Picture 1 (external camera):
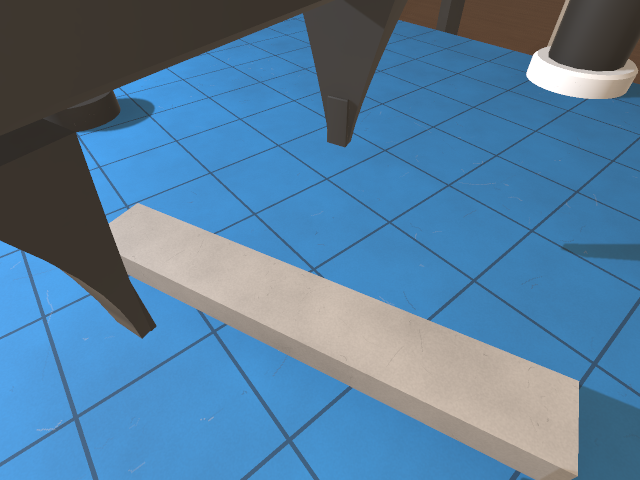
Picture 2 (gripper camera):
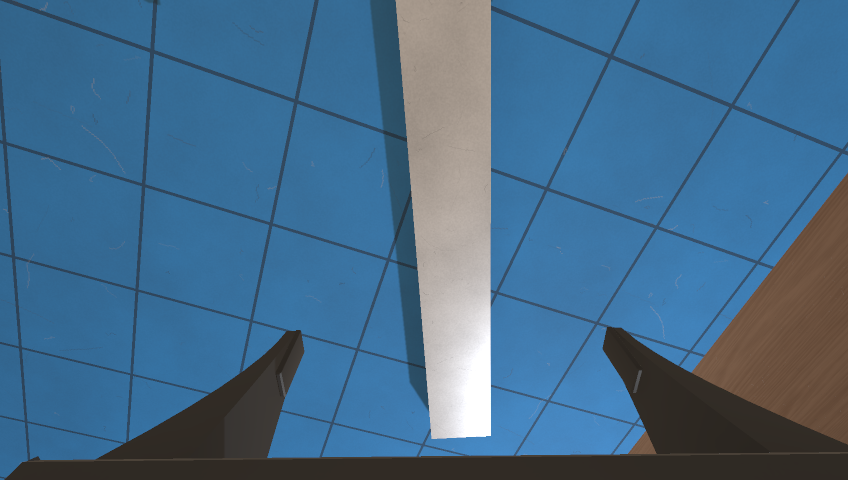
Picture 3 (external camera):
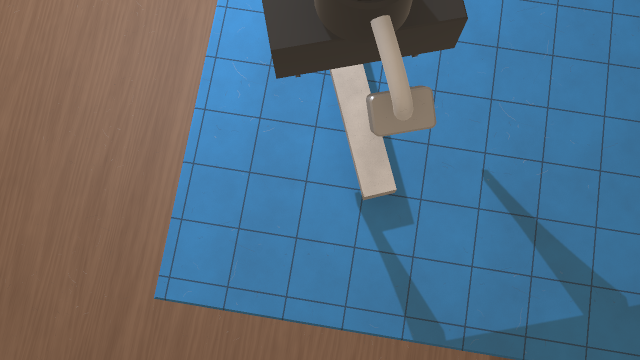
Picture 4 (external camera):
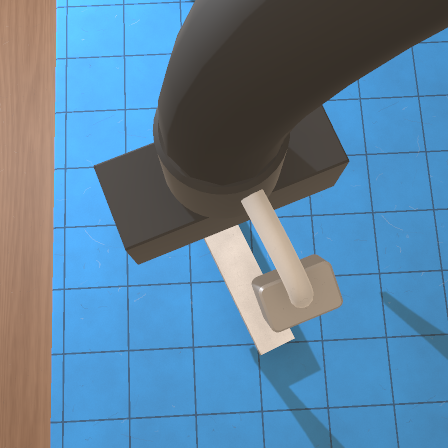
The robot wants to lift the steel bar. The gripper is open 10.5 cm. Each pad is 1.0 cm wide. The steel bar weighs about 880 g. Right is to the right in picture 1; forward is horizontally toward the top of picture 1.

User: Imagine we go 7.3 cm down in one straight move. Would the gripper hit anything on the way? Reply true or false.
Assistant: true
